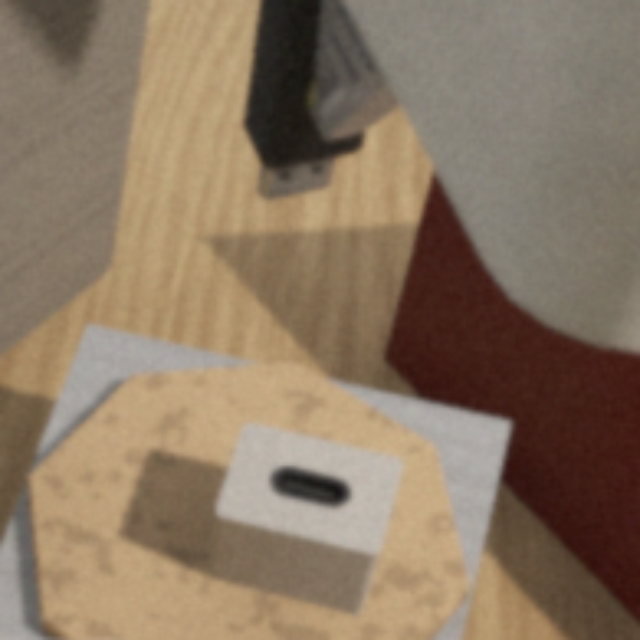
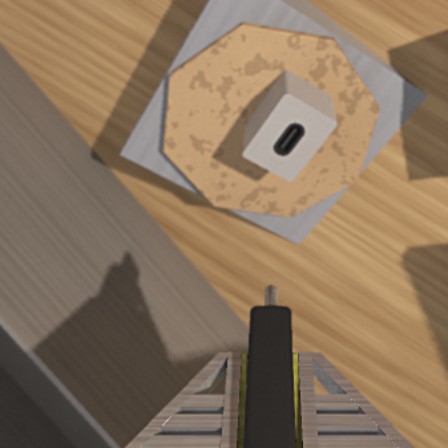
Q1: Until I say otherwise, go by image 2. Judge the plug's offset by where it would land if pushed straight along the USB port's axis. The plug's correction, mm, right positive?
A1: 5 mm
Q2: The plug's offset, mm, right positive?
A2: -5 mm
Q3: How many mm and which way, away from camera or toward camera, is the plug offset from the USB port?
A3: 7 mm away from the camera.
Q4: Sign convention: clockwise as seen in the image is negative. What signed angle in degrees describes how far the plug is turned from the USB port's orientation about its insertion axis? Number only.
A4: 33
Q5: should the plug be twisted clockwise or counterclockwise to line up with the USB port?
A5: clockwise
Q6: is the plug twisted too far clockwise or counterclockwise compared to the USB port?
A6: counterclockwise
